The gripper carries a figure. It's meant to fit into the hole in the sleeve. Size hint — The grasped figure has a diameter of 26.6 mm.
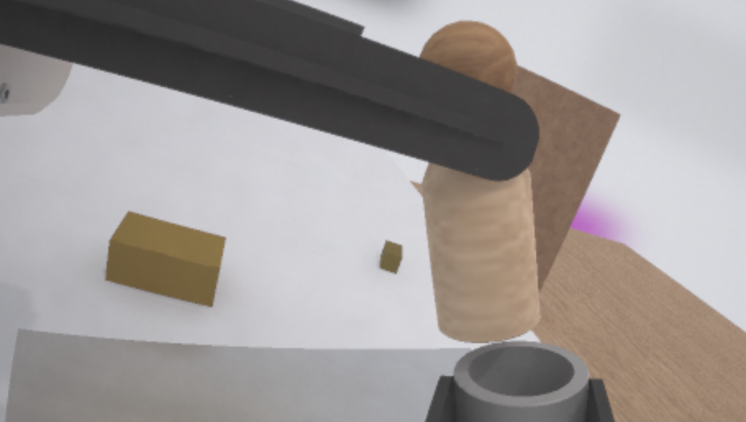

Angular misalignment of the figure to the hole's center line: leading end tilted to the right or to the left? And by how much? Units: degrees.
Right, 5 deg

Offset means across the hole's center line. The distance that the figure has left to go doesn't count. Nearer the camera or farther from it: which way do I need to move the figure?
Nearer the camera.
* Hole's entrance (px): (521,369)
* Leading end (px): (489,321)
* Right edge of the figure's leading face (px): (537,318)
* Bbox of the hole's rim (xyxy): [468, 346, 574, 396]
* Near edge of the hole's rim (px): (522,396)
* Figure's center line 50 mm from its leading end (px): (471,127)
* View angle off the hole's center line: 61 deg
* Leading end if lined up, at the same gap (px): (521,335)
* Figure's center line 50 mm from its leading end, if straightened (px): (489,126)
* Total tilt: 5 deg
